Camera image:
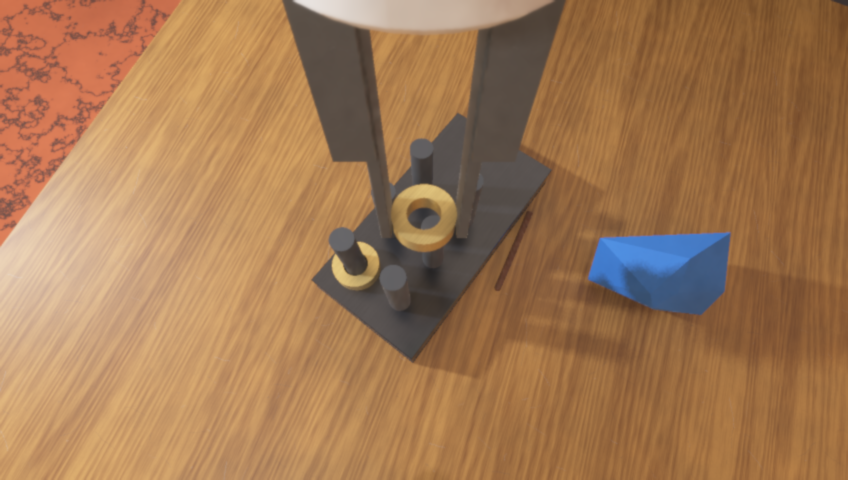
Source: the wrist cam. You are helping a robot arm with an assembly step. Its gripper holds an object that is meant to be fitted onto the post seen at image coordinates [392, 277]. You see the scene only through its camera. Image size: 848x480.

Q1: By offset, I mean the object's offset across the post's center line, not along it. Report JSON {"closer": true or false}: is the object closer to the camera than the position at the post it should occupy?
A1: {"closer": false}
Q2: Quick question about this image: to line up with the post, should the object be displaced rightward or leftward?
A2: It should be displaced leftward.
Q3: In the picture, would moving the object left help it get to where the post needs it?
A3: Yes
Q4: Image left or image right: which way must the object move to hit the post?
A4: Image left
